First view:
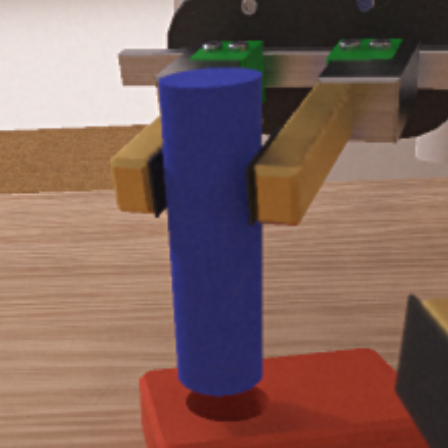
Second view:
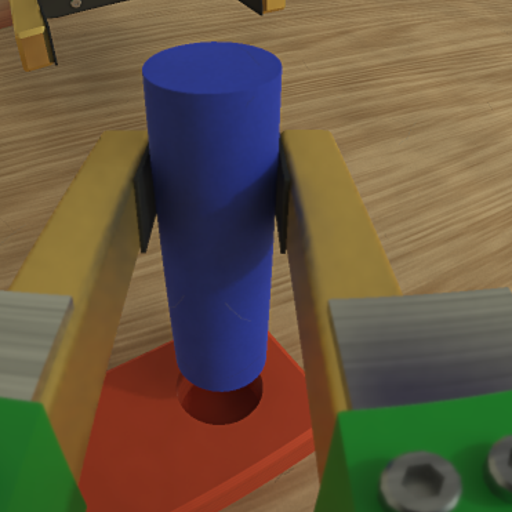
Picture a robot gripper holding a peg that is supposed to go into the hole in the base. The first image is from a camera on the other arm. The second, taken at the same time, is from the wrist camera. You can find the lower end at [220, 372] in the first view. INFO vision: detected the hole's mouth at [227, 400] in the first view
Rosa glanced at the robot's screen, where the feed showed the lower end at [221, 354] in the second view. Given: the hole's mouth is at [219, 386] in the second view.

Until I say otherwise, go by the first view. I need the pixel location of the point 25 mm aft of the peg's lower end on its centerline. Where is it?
[217, 285]
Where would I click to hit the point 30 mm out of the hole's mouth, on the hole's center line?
[226, 297]
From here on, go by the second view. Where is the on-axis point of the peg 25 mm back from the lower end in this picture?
[218, 285]
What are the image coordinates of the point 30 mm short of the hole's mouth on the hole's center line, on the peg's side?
[216, 320]
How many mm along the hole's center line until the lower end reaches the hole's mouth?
10 mm
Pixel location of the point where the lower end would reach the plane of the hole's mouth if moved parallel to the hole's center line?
[221, 374]
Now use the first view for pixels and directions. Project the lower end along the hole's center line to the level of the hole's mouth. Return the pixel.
[220, 406]
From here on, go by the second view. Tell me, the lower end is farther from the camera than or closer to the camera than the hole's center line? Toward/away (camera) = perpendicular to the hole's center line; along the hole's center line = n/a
Farther
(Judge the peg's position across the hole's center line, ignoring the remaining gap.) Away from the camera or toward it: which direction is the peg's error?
Away from the camera.
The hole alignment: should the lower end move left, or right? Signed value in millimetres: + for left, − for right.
1
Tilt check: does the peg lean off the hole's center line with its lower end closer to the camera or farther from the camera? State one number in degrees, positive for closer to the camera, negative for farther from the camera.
4
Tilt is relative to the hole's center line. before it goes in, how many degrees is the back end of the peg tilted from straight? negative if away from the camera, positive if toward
-4°
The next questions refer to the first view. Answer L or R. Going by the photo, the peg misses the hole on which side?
L
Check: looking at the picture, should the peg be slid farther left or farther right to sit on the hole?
Farther right
